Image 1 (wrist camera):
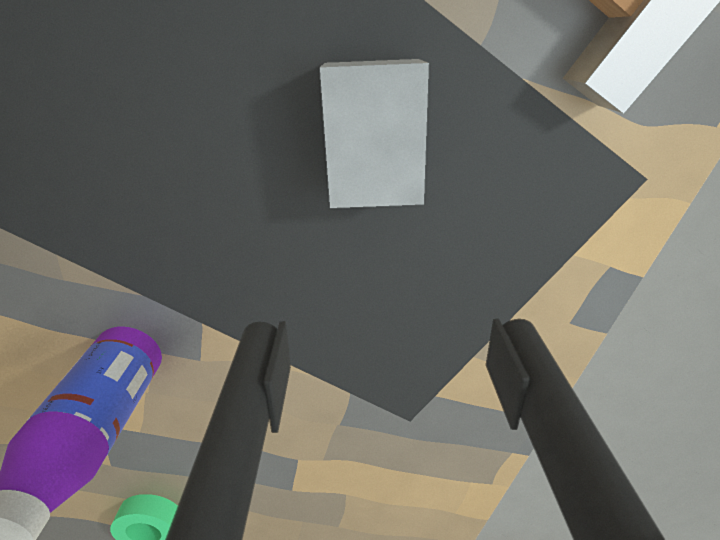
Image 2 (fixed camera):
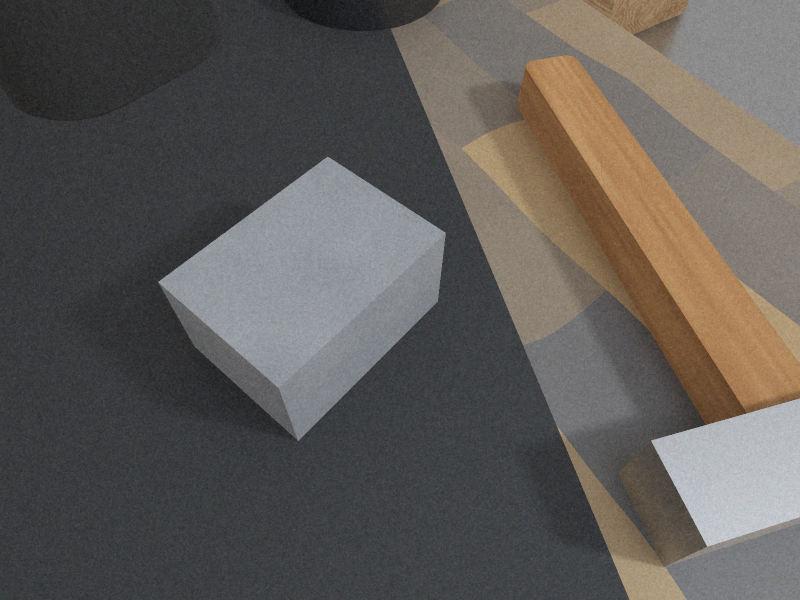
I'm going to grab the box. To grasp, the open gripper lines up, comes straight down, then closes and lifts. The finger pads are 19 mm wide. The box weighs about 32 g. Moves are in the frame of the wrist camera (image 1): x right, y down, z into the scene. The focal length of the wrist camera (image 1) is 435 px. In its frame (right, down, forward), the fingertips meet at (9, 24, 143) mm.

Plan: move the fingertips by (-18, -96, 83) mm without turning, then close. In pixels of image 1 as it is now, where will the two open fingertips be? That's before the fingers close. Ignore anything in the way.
(280, 132) and (407, 130)

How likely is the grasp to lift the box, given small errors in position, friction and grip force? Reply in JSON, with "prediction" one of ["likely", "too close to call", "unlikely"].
{"prediction": "unlikely"}

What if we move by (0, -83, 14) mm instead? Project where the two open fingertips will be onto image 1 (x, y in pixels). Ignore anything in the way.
(294, 108) and (477, 106)

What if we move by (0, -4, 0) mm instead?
(288, 332) and (488, 330)

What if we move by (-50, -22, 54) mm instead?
(198, 275) and (343, 273)

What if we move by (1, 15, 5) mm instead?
(295, 384) and (488, 382)
